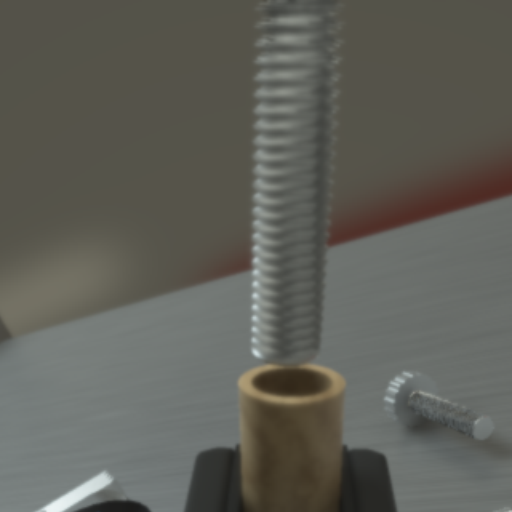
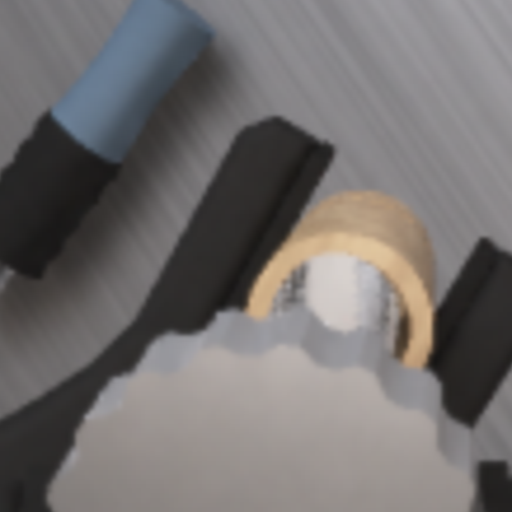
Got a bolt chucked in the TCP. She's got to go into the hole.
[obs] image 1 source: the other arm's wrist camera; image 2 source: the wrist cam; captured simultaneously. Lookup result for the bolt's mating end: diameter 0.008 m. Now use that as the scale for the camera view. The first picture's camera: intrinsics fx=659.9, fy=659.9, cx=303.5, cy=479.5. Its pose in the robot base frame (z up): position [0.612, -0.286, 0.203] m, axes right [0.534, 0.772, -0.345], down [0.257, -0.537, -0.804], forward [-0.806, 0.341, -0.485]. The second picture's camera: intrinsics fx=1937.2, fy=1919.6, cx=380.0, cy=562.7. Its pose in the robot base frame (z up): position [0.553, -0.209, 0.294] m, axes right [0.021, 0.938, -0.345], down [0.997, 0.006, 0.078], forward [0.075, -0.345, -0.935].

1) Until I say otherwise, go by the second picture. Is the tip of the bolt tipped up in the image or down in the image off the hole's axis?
up
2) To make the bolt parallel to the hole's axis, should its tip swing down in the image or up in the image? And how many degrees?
down, 6.5°
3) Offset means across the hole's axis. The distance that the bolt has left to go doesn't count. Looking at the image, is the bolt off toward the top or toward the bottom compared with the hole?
It's off toward the top of the image.
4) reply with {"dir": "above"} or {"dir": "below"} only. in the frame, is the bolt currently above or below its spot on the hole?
{"dir": "above"}
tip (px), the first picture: (285, 352)
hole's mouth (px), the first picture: (292, 381)
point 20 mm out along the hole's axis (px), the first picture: (293, 192)
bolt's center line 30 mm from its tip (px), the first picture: (299, 34)
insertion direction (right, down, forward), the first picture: [-0.02, 0.87, 0.50]
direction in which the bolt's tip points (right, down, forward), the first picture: [-0.06, 0.80, 0.59]
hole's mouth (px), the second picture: (339, 327)
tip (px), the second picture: (336, 311)
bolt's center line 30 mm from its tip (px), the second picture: (291, 463)
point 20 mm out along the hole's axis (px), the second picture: (320, 379)
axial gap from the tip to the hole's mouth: 3 mm
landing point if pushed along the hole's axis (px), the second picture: (339, 305)
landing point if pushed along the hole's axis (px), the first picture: (285, 377)
